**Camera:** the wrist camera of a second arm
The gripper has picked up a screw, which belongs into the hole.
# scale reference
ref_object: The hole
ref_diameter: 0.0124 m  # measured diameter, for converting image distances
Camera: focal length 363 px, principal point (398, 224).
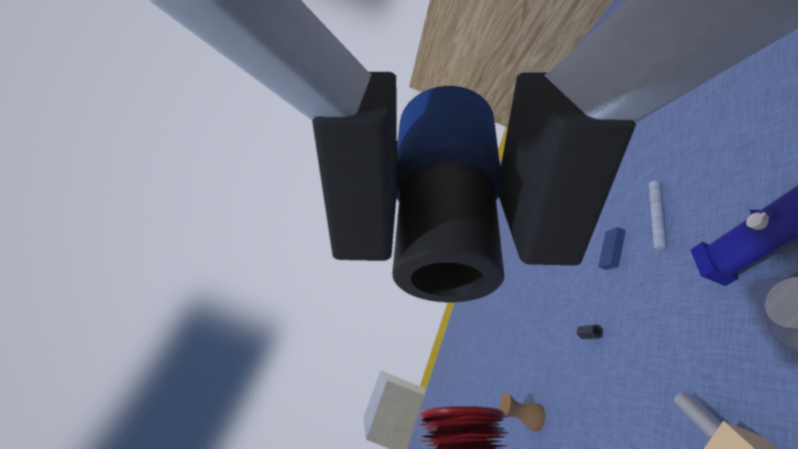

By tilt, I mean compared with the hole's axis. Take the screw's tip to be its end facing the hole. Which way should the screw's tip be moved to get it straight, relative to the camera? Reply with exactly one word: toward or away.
away

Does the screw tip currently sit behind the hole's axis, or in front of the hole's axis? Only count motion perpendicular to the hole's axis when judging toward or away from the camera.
Behind

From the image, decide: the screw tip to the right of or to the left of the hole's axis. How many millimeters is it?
Right, 2 mm

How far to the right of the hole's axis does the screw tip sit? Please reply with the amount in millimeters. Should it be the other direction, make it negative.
2

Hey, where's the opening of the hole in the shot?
(447, 280)

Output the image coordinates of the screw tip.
(461, 411)

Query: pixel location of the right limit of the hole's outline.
(484, 280)

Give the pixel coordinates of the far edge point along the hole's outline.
(447, 296)

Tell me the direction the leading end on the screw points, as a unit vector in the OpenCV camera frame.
[0.01, -0.83, 0.56]

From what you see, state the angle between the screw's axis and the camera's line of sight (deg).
83°

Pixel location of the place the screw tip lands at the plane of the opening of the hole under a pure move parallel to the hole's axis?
(458, 282)

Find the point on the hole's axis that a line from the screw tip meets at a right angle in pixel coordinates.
(448, 410)
